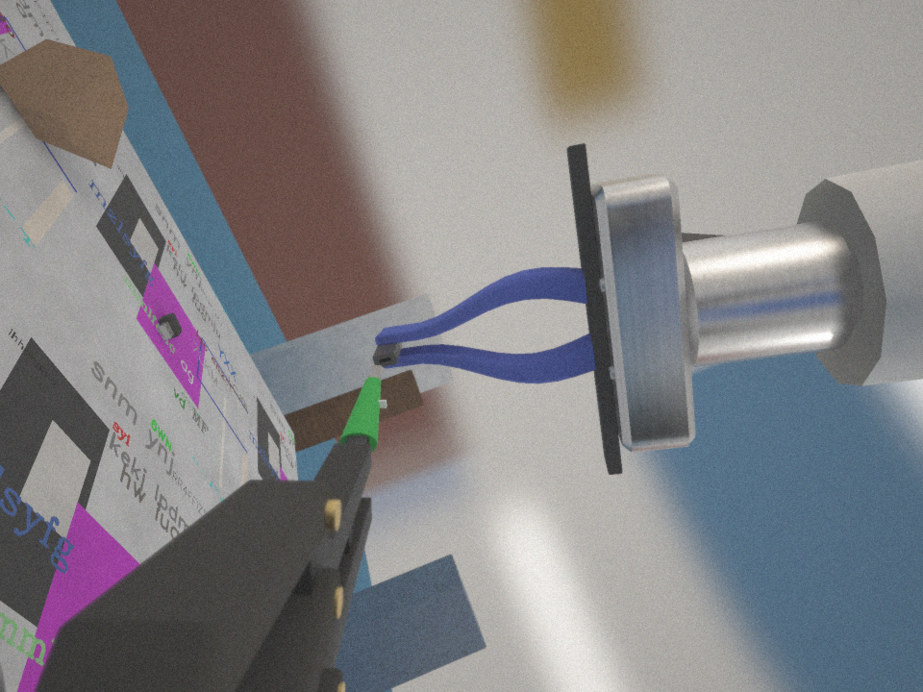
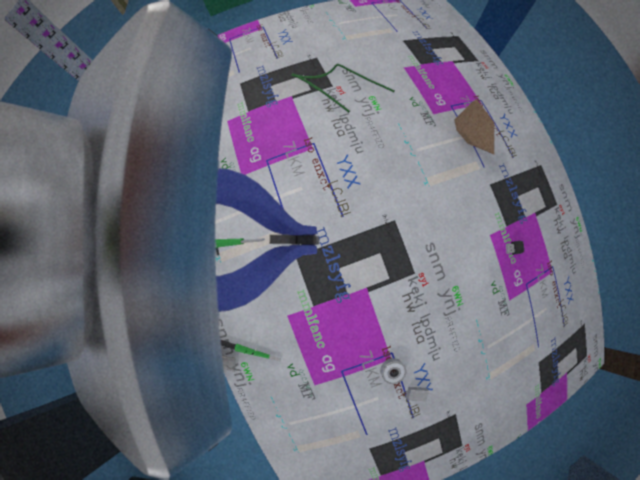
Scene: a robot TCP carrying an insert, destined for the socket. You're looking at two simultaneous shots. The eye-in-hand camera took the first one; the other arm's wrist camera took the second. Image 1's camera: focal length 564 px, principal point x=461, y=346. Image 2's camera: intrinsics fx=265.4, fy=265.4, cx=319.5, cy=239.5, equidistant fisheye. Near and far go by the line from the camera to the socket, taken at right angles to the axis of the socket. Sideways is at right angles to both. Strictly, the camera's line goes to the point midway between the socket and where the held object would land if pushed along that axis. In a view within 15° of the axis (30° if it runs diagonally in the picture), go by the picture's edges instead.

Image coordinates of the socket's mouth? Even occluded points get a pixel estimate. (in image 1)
x=384, y=360

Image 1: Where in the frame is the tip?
x=376, y=366

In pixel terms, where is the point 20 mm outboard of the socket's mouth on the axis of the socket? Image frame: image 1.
x=378, y=376

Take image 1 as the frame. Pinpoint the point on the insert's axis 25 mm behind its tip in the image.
x=370, y=394

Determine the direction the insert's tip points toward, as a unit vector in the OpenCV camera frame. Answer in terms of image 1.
[-0.05, -0.34, 0.94]

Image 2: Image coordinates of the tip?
x=263, y=239

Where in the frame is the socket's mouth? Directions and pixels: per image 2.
x=272, y=239

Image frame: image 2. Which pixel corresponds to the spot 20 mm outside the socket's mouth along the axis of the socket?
x=242, y=239

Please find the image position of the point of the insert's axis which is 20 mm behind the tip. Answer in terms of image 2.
x=234, y=241

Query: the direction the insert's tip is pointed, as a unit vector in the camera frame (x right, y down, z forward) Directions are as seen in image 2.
[0.97, -0.07, -0.22]

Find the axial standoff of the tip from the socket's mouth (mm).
7

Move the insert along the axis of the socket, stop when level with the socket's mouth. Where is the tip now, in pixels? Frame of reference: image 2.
x=274, y=239

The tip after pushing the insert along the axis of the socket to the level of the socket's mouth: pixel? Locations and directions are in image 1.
x=378, y=361

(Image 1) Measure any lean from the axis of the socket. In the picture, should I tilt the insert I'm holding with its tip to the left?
No

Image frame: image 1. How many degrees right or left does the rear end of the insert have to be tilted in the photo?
3° left.

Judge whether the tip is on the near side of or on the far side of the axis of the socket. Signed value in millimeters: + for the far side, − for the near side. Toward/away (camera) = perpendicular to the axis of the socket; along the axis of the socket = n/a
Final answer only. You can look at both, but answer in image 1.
1

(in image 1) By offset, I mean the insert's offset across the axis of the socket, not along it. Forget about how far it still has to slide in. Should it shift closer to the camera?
Yes

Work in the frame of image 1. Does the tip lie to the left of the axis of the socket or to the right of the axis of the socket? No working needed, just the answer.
left

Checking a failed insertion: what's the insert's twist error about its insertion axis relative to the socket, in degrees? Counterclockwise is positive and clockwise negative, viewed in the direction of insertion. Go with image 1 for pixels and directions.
-15°

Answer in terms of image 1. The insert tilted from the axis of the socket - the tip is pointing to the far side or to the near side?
near side

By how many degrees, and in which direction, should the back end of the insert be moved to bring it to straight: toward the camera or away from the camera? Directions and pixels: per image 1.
3°, toward the camera

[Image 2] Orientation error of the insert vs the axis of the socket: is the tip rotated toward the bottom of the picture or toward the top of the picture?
up
